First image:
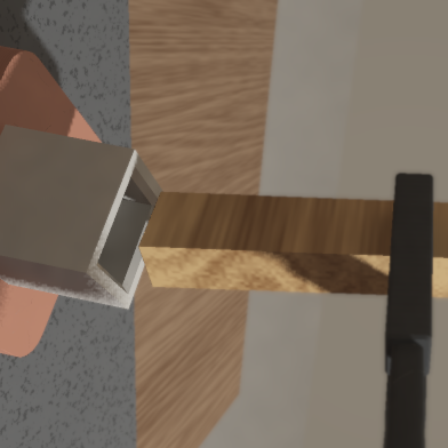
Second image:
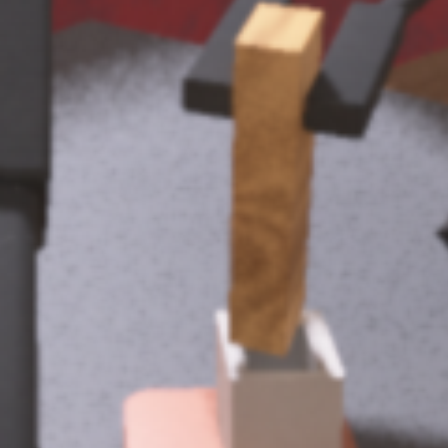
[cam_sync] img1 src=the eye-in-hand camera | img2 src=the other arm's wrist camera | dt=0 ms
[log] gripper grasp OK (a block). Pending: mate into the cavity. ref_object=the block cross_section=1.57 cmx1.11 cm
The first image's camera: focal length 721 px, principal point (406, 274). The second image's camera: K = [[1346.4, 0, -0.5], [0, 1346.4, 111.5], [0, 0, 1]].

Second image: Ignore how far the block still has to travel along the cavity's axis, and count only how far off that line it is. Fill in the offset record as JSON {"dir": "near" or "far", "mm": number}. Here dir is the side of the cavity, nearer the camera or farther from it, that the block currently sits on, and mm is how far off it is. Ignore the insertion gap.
{"dir": "near", "mm": 0.8}

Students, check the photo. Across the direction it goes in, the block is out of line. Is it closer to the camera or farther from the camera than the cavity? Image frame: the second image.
Closer

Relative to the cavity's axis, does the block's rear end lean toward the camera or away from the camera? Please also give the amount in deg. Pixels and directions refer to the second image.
Toward, 10°

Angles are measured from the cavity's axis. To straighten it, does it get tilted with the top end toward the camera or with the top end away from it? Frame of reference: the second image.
Top away

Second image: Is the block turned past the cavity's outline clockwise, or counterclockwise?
clockwise

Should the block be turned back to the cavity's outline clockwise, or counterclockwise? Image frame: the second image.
counterclockwise

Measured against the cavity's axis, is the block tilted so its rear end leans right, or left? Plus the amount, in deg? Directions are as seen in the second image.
Right, 1°

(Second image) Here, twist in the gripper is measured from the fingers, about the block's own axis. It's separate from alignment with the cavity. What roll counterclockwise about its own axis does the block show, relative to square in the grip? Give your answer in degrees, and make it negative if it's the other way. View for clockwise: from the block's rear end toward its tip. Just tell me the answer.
0

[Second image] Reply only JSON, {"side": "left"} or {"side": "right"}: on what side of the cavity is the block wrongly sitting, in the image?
{"side": "left"}

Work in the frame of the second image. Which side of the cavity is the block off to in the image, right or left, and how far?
Left, 2.1 mm
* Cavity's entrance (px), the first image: (131, 232)
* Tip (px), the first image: (156, 238)
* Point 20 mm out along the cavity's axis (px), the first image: (229, 251)
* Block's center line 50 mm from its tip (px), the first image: (406, 248)
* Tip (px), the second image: (266, 325)
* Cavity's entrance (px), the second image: (277, 343)
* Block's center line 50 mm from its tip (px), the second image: (276, 103)
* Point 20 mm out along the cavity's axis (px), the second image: (279, 251)
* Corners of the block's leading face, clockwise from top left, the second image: (249, 295), (304, 307), (284, 357), (227, 344)
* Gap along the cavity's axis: 4.1 mm
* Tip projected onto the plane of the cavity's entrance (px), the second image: (266, 344)
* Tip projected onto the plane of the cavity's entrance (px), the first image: (136, 234)

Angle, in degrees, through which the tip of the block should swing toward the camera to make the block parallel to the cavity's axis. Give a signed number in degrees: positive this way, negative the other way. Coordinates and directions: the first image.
-3

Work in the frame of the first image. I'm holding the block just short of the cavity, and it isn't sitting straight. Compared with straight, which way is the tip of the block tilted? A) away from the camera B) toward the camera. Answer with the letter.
B
